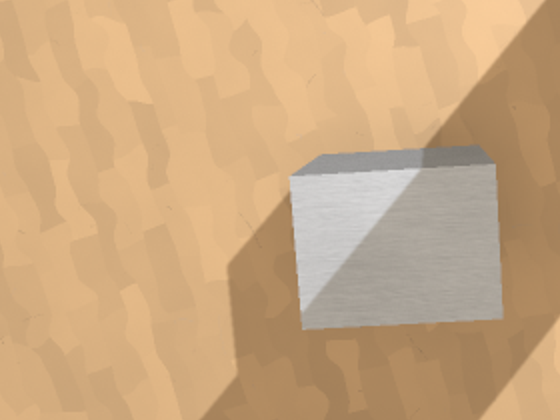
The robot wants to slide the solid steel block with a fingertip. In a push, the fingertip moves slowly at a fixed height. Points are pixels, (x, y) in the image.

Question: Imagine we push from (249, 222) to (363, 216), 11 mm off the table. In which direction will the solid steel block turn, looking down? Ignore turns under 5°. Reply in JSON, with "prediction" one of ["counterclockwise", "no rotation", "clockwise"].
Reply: {"prediction": "no rotation"}
